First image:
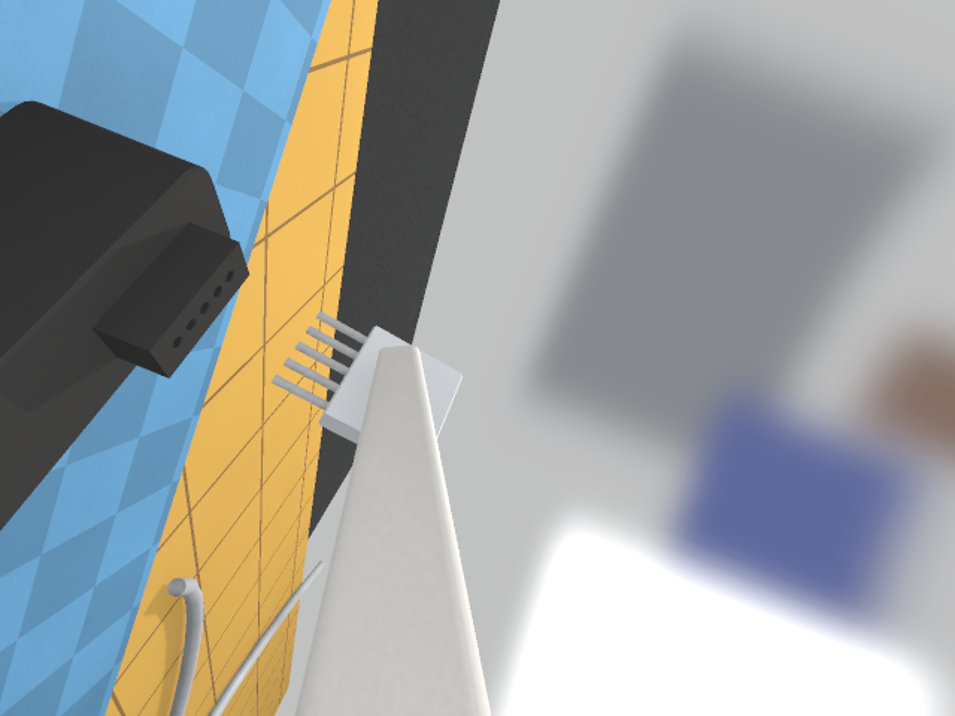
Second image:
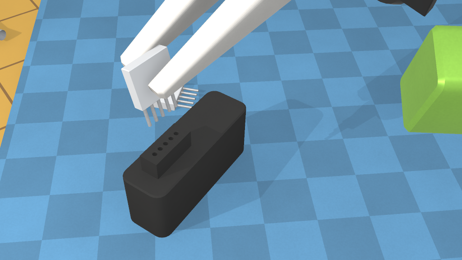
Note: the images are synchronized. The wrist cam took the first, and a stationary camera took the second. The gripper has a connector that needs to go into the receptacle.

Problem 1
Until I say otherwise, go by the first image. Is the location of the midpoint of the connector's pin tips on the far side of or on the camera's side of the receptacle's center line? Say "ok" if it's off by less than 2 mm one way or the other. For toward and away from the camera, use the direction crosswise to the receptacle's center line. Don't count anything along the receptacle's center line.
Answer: ok

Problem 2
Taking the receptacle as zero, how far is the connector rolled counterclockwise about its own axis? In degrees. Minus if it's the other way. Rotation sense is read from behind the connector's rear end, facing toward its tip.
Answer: -7

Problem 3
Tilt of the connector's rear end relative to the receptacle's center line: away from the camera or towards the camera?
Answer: Away

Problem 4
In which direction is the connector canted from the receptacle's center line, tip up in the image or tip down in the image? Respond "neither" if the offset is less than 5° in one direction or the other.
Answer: Up

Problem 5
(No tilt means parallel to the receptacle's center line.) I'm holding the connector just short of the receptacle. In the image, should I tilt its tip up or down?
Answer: Down
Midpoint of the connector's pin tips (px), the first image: (297, 345)
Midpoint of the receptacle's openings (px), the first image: (205, 308)
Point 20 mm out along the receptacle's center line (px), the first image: (321, 355)
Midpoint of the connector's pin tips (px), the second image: (163, 115)
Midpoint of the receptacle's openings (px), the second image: (165, 143)
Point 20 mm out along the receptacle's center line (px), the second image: (162, 107)
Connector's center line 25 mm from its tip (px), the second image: (145, 60)
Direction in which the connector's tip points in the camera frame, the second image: [0.18, 0.78, 0.59]
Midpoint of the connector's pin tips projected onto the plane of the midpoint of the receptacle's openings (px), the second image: (165, 143)
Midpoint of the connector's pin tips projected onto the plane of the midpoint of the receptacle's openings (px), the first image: (205, 307)
